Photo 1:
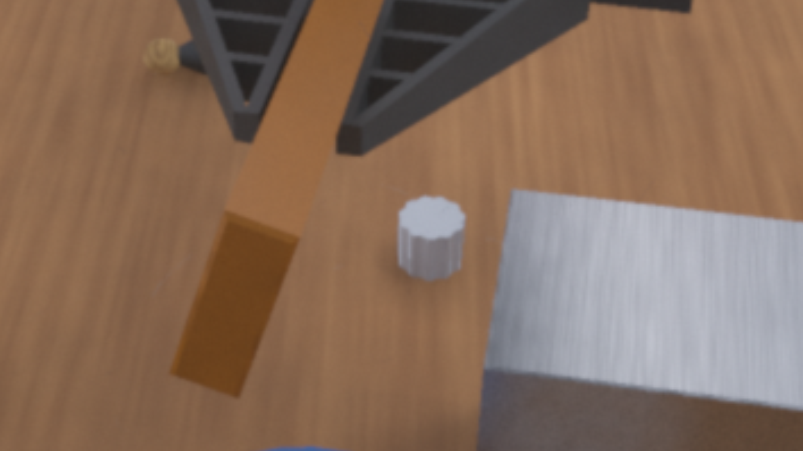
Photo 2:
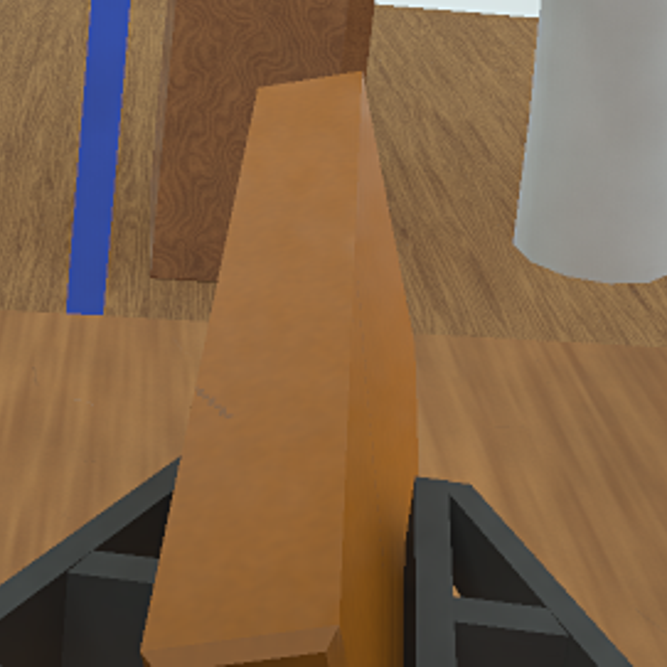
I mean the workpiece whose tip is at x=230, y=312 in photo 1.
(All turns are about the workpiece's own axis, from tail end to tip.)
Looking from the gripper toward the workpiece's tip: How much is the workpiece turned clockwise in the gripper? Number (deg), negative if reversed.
-17
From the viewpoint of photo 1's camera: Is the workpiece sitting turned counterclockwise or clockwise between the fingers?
Clockwise
